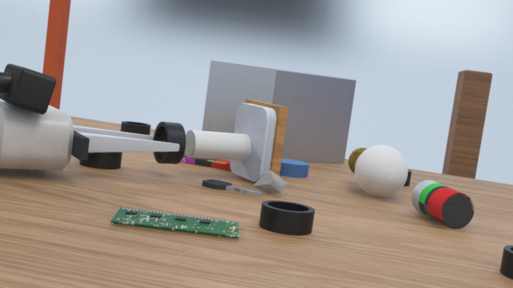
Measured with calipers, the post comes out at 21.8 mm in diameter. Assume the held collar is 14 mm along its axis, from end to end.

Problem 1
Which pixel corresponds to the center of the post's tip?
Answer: (189, 143)
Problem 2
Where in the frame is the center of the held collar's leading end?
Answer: (177, 143)
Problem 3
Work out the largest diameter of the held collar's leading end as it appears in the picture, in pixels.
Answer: 41
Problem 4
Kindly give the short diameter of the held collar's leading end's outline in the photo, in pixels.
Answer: 17
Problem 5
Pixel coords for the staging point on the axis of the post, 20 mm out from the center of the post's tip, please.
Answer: (166, 142)
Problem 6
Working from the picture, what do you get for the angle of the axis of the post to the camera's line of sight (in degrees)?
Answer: 65.0
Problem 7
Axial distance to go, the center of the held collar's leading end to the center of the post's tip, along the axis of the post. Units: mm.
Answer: 10.9 mm
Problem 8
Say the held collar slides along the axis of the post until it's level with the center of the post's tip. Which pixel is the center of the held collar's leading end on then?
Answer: (190, 144)
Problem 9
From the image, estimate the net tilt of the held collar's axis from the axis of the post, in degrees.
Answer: 0.2
